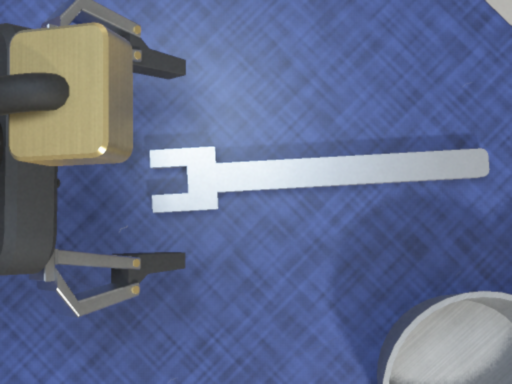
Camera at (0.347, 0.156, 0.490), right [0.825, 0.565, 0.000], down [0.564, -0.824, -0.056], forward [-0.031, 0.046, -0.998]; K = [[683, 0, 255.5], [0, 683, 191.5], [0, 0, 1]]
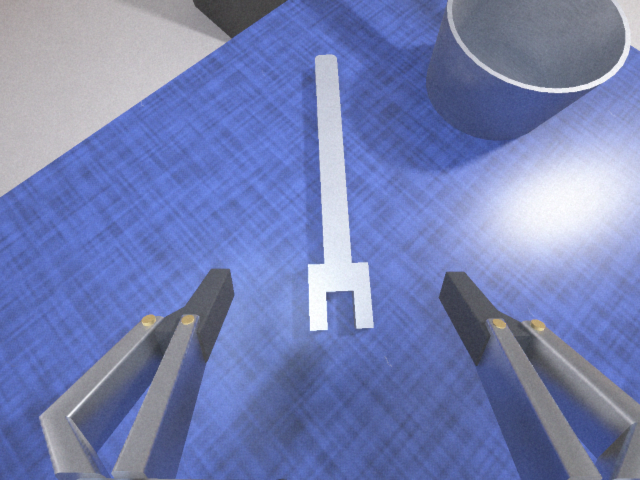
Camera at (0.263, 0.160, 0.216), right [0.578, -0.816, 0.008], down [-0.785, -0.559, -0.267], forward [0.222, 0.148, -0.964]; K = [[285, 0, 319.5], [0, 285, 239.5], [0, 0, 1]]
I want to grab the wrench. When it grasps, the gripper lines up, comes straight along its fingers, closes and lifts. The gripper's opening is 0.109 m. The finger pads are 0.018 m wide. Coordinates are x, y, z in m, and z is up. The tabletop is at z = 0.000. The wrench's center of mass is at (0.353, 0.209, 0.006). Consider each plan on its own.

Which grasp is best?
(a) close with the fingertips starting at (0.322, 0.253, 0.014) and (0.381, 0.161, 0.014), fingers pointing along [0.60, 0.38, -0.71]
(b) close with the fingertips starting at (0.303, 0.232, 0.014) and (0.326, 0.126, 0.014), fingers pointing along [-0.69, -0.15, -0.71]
(a)
